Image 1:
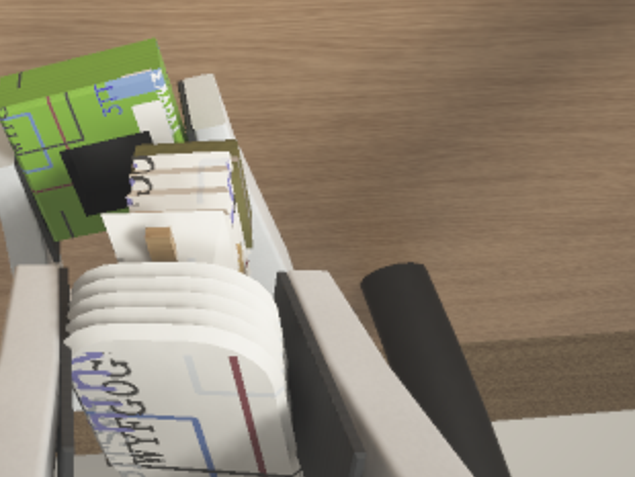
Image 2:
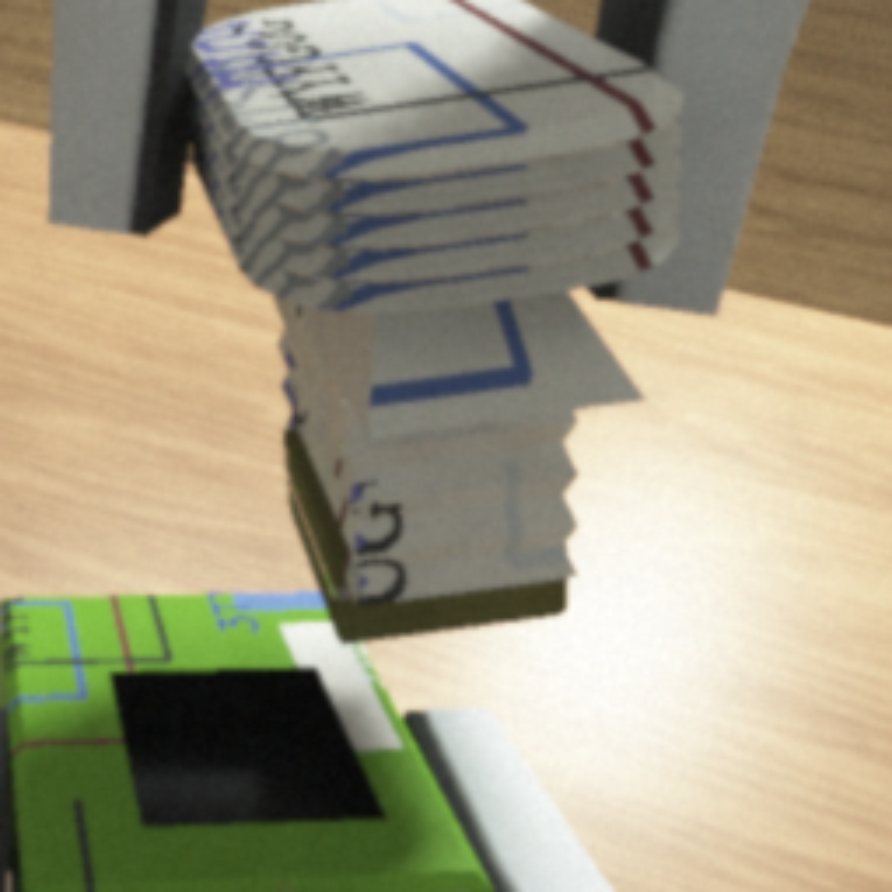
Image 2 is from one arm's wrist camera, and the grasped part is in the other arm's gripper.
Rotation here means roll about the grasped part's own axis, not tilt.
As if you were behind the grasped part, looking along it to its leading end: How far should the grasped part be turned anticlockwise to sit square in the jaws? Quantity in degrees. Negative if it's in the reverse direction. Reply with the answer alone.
-17.2
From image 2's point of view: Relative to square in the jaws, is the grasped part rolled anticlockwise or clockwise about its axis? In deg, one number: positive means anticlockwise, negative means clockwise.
17.2
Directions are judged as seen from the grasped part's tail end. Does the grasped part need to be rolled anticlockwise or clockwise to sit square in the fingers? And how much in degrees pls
Clockwise, 17.2 deg
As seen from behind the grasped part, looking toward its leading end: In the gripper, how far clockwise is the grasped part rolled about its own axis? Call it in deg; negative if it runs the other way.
-17.2
